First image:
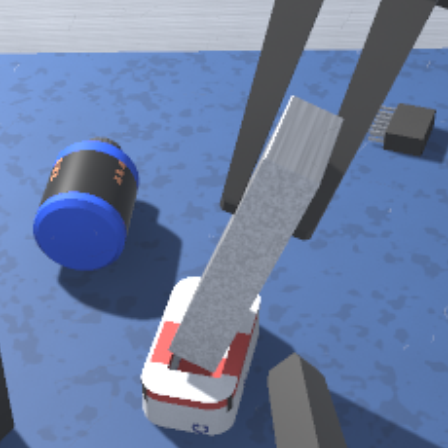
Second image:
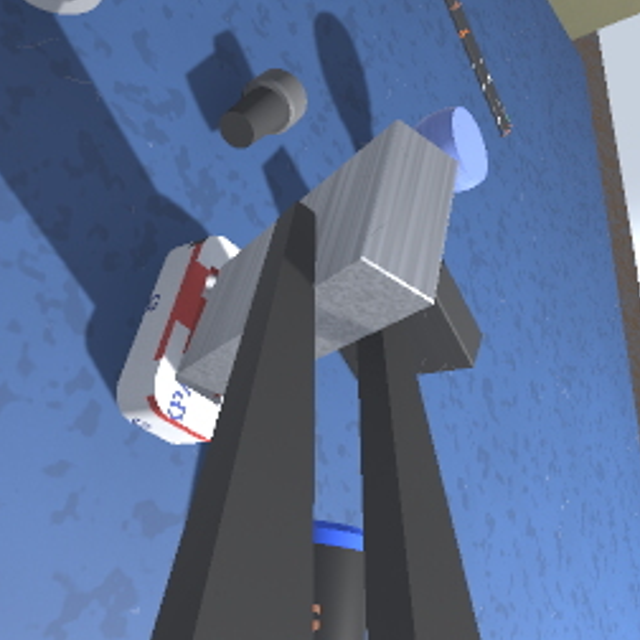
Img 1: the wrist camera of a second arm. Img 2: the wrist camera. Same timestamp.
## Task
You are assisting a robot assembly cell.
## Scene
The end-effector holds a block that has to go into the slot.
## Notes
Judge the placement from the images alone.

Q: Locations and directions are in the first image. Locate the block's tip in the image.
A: (205, 327)
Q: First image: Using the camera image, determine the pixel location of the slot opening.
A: (205, 334)
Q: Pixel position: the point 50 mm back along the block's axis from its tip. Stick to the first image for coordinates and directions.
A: (266, 211)
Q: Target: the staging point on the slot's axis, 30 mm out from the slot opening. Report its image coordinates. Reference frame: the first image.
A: (204, 260)
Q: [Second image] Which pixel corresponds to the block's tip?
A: (225, 331)
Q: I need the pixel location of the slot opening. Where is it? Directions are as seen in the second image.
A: (215, 334)
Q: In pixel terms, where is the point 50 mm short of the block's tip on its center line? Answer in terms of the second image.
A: (331, 261)
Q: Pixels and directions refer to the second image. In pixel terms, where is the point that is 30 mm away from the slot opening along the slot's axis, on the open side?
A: (305, 314)
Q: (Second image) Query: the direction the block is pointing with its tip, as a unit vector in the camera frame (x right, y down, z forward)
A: [-0.54, 0.38, 0.75]
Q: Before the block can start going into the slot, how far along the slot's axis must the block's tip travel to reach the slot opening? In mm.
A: 3 mm
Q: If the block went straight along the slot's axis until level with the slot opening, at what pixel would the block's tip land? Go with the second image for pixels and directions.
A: (215, 333)
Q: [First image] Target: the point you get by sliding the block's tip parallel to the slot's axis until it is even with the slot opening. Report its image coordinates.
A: (205, 335)
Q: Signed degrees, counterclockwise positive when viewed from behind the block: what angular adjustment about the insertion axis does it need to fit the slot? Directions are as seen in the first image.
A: +3
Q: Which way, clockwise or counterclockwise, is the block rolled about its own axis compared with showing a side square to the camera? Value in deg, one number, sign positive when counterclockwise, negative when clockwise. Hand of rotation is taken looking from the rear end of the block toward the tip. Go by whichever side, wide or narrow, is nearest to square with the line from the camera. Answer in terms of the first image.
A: 3
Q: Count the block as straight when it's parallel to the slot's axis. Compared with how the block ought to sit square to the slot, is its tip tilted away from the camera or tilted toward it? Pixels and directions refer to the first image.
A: Away from the camera
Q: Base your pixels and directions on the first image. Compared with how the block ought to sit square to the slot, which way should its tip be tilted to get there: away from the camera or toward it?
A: Toward it
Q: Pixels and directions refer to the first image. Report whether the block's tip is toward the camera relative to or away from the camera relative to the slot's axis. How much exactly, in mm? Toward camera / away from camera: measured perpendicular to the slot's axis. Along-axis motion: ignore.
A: 0 mm
